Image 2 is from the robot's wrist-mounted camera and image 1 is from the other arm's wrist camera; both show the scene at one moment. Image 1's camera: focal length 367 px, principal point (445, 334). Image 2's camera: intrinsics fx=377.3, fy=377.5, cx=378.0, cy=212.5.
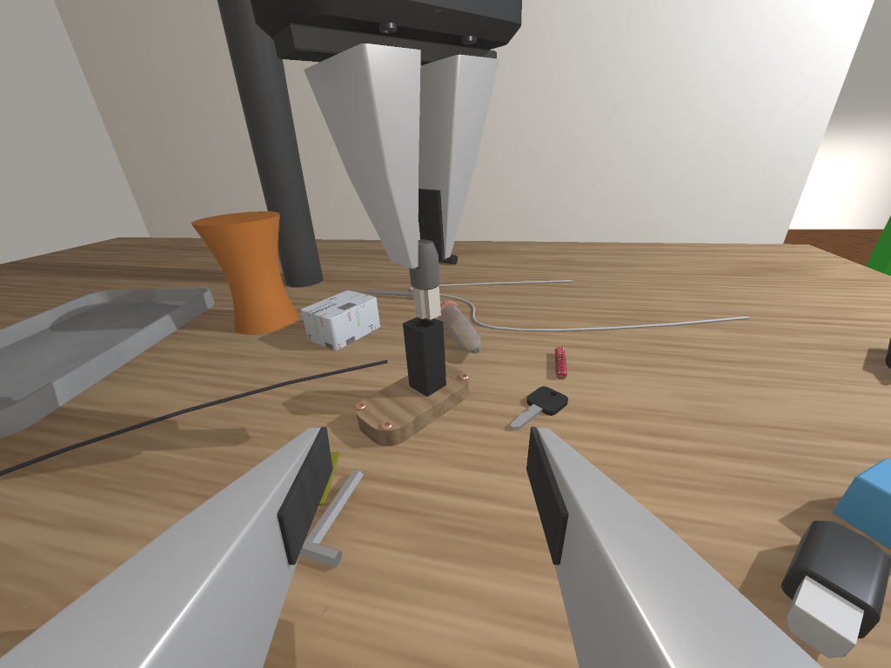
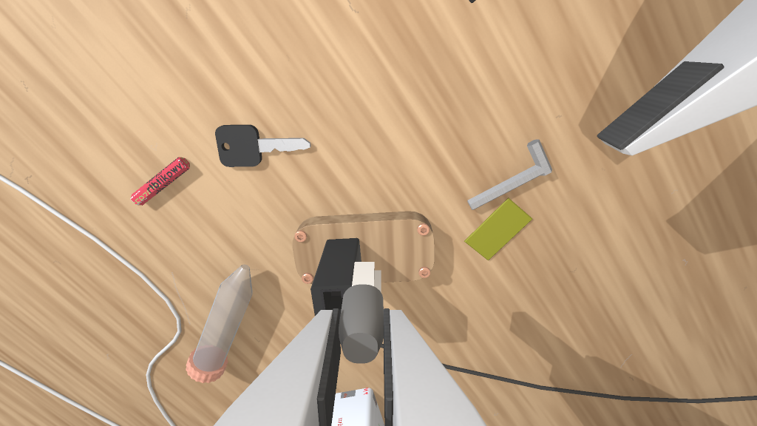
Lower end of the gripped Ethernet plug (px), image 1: (428, 314)
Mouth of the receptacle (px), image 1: (422, 322)
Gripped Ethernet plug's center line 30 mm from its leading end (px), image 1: (422, 253)
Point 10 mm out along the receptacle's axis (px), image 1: (421, 306)
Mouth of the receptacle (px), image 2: (333, 304)
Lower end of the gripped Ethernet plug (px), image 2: (364, 276)
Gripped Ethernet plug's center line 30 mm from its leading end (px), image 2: (361, 335)
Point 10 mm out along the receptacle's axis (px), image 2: (330, 319)
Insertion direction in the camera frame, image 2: [0.02, -0.37, 0.93]
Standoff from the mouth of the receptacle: 17.1 mm
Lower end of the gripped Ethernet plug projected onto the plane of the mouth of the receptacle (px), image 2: (367, 252)
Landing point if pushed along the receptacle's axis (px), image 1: (430, 345)

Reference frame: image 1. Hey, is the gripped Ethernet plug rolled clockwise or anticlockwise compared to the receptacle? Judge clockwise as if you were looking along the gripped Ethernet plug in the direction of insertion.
Clockwise

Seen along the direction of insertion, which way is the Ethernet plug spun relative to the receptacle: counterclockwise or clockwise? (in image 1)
It's spun clockwise.

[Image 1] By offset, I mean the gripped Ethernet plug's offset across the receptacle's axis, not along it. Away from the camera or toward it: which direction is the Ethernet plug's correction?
Away from the camera.

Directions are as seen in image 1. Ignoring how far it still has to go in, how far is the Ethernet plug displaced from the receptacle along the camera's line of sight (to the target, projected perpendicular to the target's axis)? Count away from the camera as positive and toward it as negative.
-27.5 mm

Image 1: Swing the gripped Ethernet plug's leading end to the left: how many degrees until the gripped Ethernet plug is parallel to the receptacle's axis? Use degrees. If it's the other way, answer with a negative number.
1

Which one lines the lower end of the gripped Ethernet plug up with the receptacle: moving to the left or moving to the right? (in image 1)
Left

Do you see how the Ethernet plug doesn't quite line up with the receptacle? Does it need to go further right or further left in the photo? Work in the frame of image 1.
It needs to go further left.

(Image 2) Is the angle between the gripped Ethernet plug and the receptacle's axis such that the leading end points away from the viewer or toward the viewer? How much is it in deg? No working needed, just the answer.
0°

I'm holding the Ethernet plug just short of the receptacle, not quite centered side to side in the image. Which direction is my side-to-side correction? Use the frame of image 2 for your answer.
Leftward.

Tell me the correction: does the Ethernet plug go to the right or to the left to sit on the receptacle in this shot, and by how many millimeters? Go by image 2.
To the left, 9.8 millimeters
